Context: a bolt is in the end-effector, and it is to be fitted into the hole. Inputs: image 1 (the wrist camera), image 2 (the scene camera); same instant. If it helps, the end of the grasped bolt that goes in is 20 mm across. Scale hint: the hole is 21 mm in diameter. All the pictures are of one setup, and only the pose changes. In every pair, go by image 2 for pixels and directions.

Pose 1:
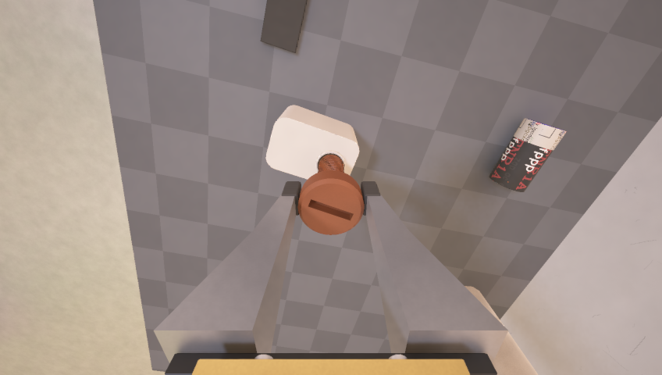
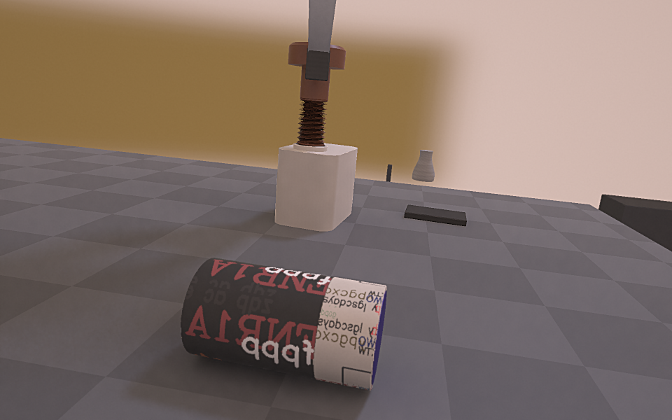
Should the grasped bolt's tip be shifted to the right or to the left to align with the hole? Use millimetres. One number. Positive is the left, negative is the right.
0
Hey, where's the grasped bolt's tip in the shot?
(310, 144)
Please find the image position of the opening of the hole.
(310, 144)
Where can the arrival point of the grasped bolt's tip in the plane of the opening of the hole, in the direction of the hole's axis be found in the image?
(310, 144)

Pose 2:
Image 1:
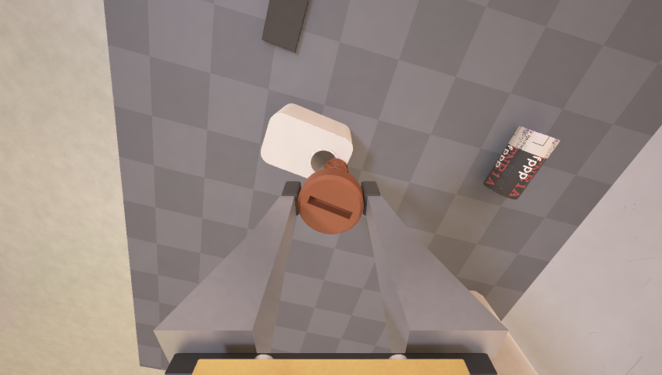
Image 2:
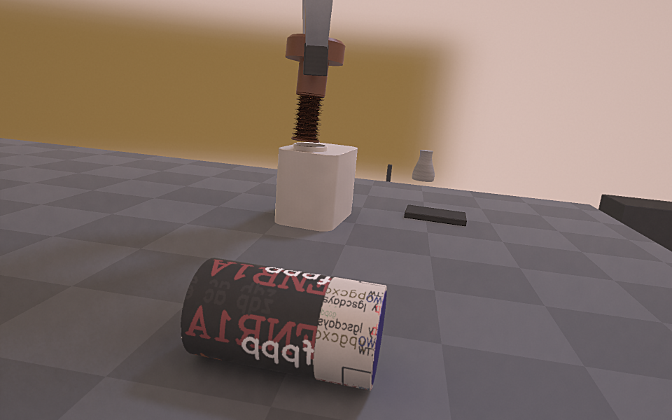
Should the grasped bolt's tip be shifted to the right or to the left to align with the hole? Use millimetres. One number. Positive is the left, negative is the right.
-4
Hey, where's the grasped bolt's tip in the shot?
(305, 141)
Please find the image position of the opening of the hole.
(310, 144)
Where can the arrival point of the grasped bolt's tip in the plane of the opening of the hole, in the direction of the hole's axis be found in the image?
(304, 145)

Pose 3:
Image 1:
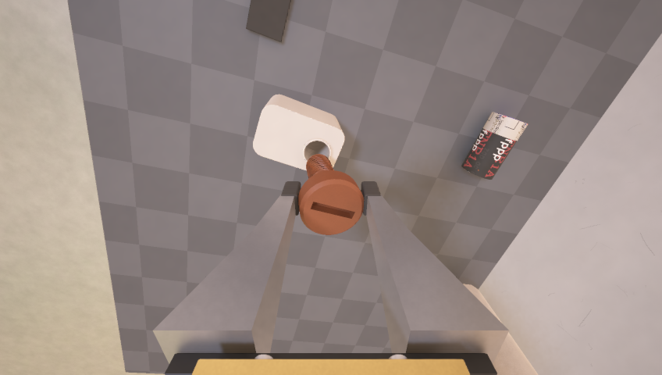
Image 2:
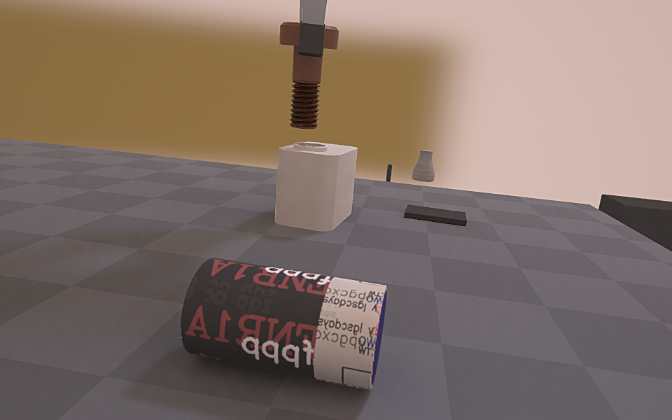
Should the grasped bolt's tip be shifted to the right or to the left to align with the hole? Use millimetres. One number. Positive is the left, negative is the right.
-6
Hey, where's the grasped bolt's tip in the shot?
(303, 126)
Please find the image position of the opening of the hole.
(310, 144)
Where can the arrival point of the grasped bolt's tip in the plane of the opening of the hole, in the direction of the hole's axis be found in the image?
(302, 144)
